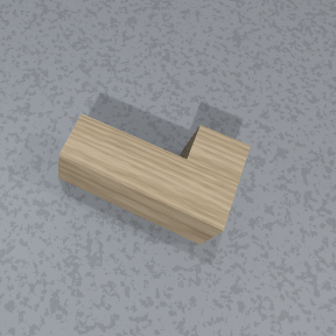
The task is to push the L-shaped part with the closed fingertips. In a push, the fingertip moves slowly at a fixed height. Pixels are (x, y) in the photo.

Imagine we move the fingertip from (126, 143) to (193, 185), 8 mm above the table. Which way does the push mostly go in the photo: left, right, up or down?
right

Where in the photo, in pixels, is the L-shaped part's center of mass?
(155, 176)

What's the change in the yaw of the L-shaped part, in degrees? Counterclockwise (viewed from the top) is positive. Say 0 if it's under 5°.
-34
